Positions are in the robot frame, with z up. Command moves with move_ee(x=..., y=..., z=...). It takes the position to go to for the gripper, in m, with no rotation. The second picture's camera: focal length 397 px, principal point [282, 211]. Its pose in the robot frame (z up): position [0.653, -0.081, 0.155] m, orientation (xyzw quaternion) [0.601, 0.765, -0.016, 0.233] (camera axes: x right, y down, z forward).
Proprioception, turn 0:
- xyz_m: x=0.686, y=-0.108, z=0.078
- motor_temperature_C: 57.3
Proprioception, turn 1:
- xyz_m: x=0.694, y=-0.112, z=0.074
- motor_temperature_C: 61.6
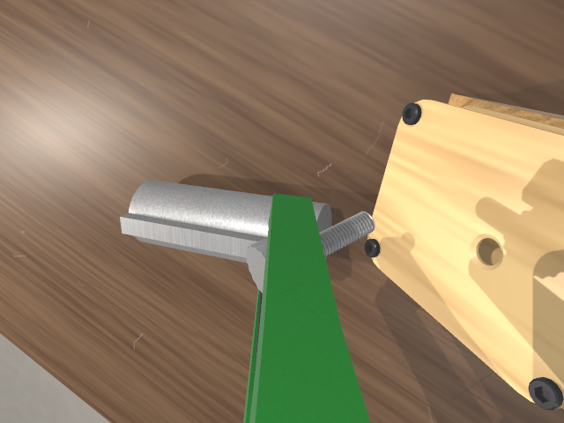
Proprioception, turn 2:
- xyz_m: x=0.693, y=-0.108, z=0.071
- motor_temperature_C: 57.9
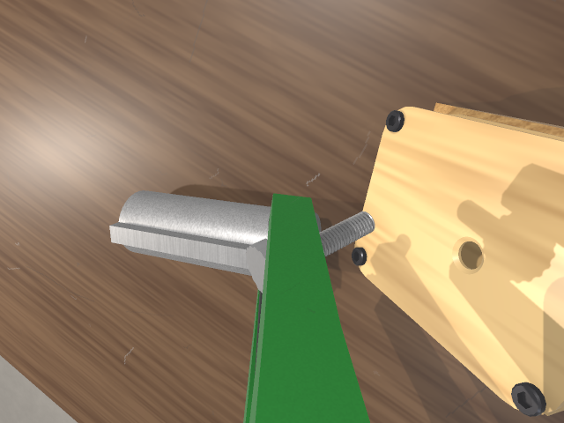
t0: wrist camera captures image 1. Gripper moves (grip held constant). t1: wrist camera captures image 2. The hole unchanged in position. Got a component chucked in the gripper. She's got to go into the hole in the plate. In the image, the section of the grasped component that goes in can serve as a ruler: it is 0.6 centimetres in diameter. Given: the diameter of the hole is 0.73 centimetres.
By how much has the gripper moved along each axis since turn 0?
x=0.007, y=0.000, z=-0.007
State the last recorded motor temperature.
57.9 C
